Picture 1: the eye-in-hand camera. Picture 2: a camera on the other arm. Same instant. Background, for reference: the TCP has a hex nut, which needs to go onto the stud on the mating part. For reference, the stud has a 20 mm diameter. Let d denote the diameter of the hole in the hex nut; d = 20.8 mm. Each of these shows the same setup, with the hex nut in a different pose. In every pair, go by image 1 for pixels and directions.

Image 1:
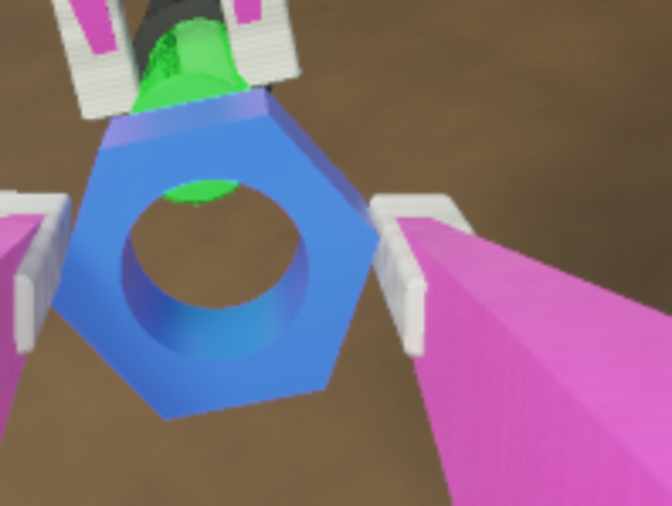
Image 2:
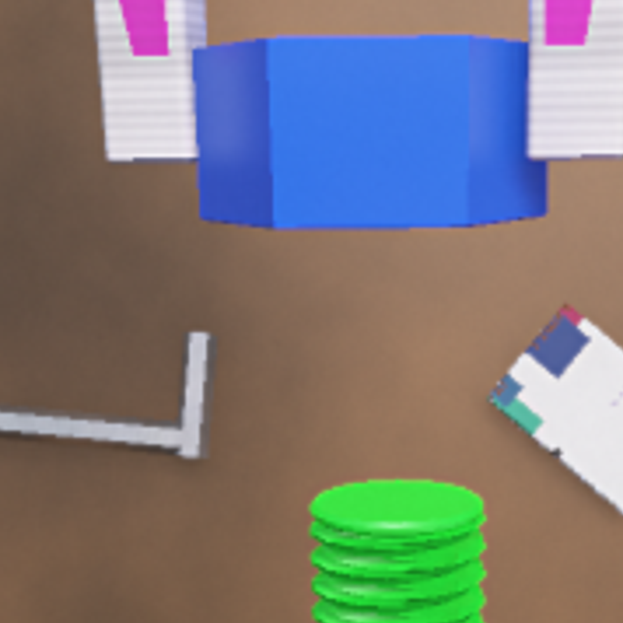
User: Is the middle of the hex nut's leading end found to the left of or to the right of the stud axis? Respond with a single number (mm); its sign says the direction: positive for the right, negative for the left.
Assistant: +3.2
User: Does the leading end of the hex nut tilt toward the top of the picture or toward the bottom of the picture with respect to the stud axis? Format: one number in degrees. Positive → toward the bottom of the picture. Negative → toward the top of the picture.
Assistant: 0.0
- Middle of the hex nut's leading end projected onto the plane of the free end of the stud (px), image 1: (216,170)

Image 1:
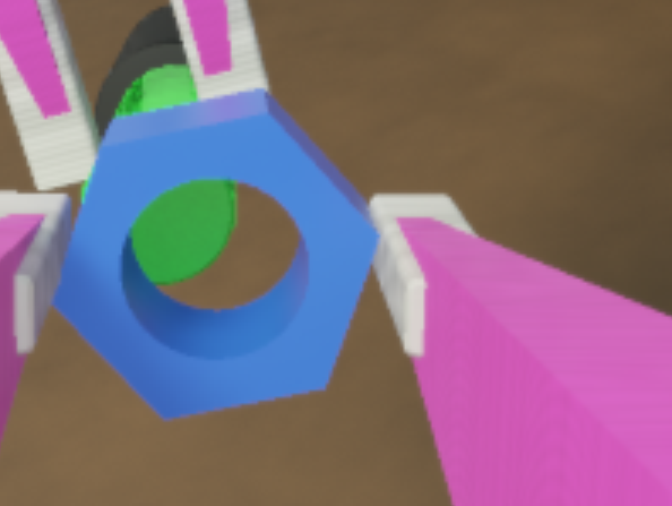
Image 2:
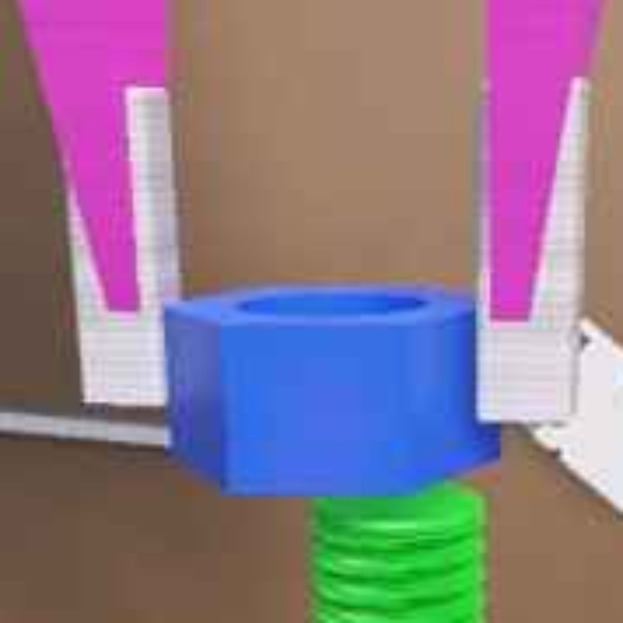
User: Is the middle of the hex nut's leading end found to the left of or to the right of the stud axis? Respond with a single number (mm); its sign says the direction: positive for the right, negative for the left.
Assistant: +7.2
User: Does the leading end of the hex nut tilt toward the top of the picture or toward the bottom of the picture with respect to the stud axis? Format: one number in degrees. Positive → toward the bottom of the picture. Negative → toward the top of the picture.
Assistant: 0.0
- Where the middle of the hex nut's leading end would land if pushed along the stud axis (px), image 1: (215,220)
